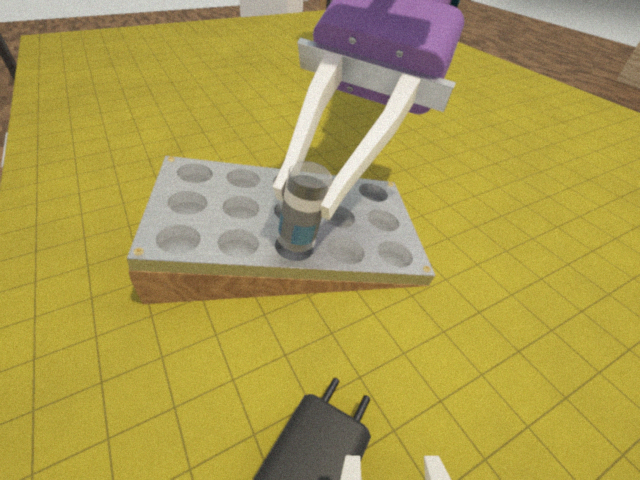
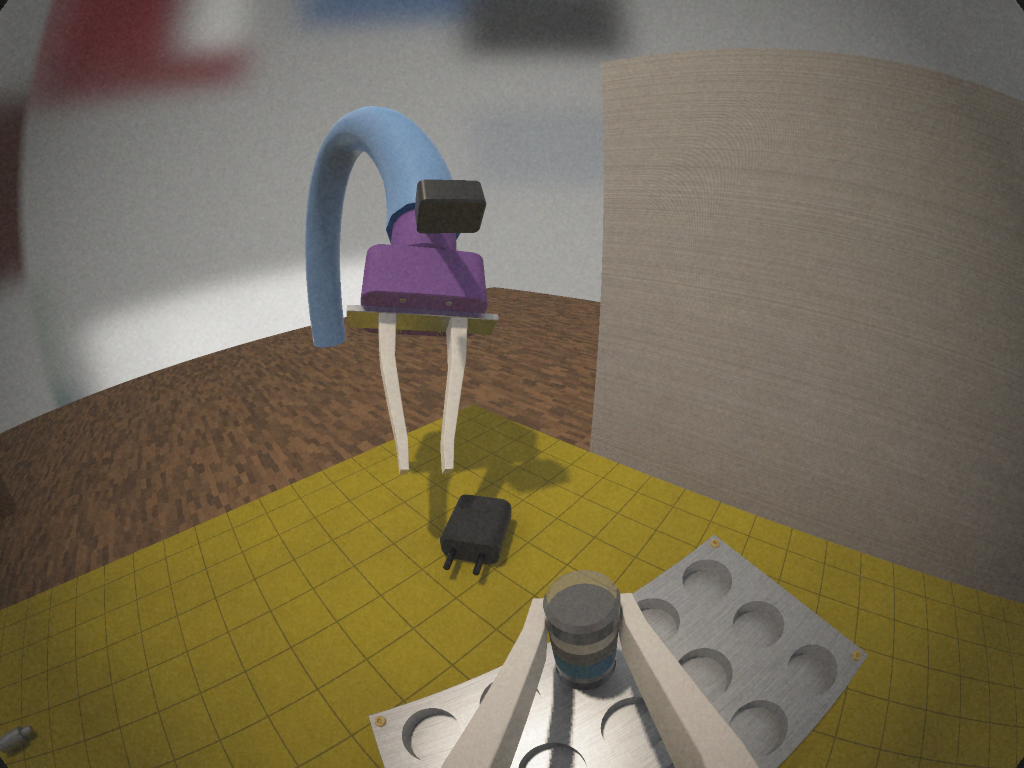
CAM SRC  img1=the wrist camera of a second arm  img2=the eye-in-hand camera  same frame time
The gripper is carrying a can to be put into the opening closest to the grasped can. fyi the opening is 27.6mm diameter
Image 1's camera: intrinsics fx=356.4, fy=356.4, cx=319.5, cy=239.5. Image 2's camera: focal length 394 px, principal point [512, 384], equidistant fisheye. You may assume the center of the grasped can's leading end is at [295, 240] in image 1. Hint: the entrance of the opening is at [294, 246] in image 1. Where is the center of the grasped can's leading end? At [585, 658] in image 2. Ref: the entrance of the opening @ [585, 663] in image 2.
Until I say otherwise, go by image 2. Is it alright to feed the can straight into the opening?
Yes. It's lined up and straight, so push it straight in.
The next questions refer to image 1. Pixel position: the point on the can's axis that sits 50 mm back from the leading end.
[309, 180]
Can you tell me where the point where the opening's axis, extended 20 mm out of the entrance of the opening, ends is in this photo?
[298, 225]
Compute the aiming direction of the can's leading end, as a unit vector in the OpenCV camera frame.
[-0.21, 0.72, 0.67]
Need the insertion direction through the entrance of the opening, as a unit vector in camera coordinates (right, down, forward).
[-0.20, 0.71, 0.67]
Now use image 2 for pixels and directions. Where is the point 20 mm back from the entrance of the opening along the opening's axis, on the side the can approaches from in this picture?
[584, 646]
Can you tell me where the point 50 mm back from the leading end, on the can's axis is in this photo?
[582, 606]
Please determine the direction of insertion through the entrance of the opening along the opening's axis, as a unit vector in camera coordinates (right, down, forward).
[0.16, 0.88, 0.44]
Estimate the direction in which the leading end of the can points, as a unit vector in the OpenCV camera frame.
[0.16, 0.88, 0.45]
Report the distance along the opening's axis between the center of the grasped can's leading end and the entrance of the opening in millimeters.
6 mm
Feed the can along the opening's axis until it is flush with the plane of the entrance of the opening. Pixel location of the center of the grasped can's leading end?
[585, 663]
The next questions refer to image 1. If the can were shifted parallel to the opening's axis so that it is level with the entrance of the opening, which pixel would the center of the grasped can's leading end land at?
[294, 246]
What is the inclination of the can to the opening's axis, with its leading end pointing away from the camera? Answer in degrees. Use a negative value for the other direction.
0
